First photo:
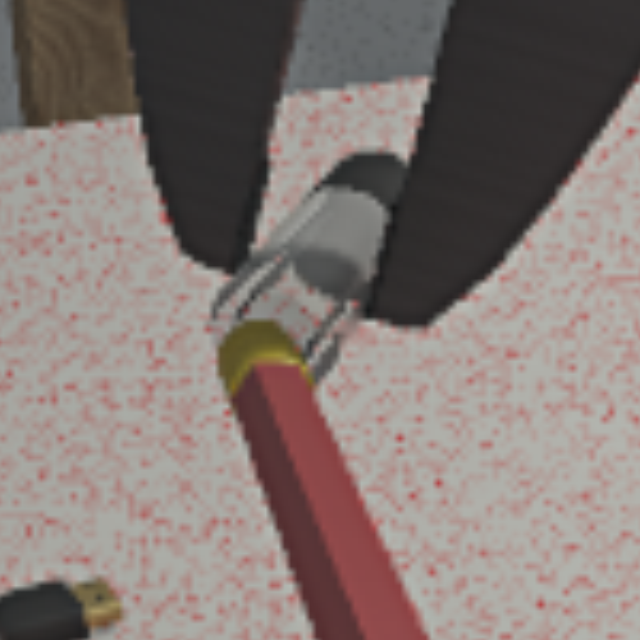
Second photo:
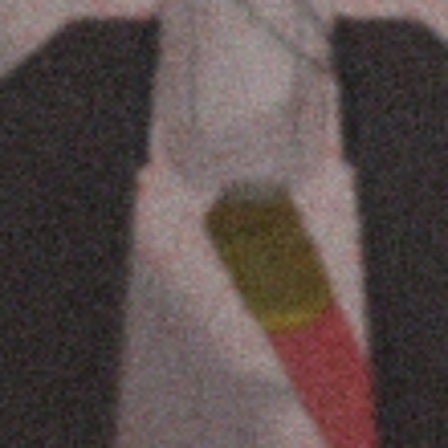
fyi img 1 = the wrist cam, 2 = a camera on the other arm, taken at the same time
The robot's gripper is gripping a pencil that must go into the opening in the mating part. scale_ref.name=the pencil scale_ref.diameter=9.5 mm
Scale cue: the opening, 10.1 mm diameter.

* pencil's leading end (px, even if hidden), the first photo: (256, 356)
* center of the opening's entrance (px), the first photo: (274, 332)
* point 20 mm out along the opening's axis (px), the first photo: (229, 390)
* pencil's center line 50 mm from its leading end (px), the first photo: (325, 525)
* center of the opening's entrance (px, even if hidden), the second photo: (243, 144)
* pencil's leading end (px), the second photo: (243, 203)
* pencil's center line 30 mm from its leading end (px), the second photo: (339, 393)
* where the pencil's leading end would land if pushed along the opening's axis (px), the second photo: (244, 143)
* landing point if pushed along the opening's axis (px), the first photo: (274, 333)
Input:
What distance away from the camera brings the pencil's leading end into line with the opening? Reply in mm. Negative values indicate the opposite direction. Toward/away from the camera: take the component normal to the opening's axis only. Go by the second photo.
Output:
-0.2
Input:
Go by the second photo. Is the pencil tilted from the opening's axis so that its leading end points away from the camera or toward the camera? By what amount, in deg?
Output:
away, 7°
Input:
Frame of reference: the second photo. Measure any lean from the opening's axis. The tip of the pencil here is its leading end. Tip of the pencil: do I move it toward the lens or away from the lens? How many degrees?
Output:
Toward the lens, 7°
